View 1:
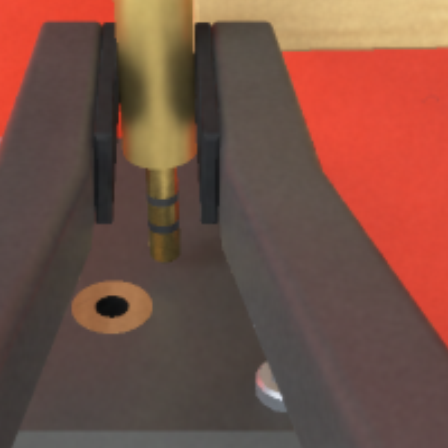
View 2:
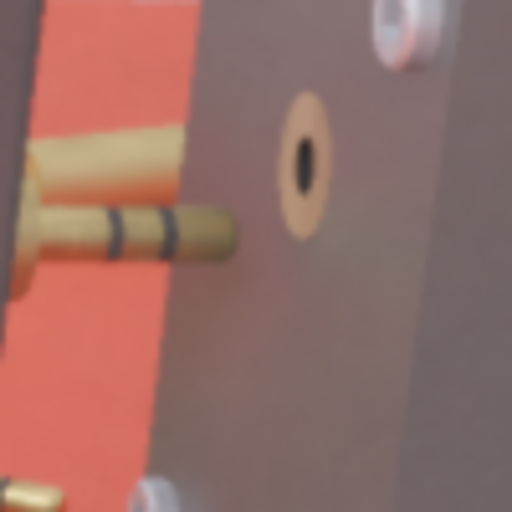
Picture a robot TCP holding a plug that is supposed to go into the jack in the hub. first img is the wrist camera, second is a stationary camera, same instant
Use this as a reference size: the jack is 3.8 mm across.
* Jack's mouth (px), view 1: [112, 306]
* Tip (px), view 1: [165, 256]
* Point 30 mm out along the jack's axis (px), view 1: [108, 60]
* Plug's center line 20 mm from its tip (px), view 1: [157, 100]
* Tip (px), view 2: [231, 235]
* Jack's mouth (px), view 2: [305, 165]
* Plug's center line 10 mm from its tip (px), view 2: [80, 234]
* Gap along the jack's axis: 2.0 mm
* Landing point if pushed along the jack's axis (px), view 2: [262, 235]
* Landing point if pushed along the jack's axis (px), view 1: [165, 271]
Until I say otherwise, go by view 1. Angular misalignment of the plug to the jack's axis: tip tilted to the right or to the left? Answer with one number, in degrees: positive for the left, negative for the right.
-3
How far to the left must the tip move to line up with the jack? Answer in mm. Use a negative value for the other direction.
+6.0
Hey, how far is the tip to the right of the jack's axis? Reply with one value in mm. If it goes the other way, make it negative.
+6.0
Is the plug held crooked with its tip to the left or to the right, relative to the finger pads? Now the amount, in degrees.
3 deg right
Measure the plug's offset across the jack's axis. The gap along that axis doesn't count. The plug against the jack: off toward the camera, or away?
away
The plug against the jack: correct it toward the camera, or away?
toward the camera
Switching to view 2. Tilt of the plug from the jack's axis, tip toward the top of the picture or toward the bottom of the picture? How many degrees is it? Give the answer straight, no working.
1 deg up
